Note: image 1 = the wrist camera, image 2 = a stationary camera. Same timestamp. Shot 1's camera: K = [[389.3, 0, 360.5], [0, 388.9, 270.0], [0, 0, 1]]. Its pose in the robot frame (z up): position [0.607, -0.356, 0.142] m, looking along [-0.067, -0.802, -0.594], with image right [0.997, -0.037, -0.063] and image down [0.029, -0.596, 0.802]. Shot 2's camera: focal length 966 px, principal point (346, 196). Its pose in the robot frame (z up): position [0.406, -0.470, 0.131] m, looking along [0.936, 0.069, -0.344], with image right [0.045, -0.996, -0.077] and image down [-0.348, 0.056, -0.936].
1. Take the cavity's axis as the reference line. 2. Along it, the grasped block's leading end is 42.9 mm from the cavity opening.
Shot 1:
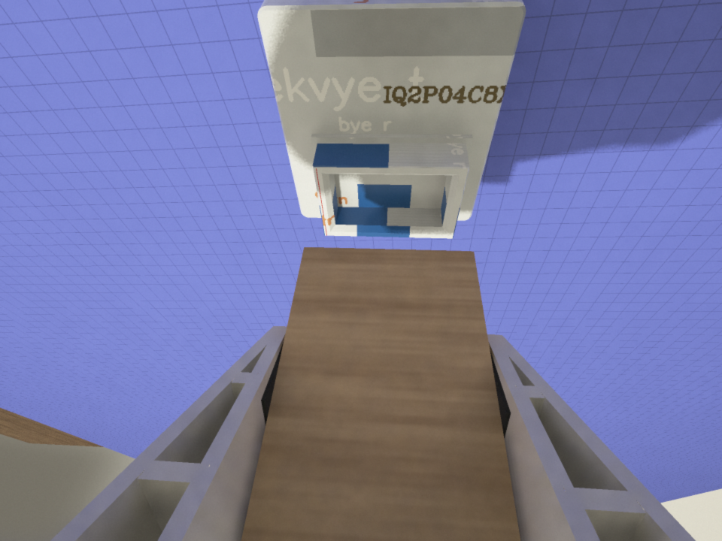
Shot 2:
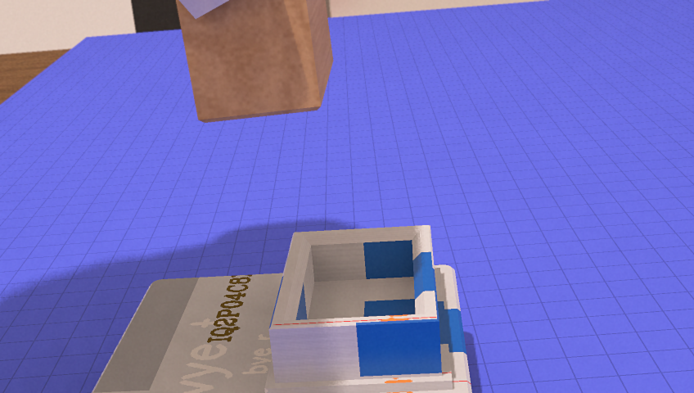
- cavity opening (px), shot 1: (388, 205)
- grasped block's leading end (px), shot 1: (386, 277)
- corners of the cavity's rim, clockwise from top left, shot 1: (328, 177), (452, 179), (442, 230), (334, 228)
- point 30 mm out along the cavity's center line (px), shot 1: (386, 272)
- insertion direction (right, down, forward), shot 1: [0.06, -0.80, 0.59]
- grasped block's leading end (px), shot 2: (272, 92)
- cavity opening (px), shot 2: (357, 270)
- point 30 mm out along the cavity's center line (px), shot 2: (347, 145)
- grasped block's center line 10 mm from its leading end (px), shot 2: (265, 46)
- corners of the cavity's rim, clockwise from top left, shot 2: (310, 238), (411, 232), (415, 309), (294, 315)
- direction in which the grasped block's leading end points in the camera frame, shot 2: [0.13, 0.93, 0.34]
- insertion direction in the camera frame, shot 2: [0.08, 0.94, 0.34]
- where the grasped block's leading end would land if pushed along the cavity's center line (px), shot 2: (291, 273)
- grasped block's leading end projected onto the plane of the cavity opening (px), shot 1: (390, 172)

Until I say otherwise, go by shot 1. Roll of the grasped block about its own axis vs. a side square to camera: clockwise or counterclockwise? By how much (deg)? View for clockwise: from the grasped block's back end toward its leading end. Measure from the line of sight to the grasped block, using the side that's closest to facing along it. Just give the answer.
0 degrees

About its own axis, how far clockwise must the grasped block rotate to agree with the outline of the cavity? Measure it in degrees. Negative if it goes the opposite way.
0

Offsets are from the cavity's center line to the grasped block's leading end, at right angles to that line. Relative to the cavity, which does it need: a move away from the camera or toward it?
away

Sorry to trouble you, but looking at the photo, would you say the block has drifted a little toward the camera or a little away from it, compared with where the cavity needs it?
toward

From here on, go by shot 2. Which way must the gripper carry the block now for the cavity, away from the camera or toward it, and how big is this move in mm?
Toward the camera, 1.7 mm.

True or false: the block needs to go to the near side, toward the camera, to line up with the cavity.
True
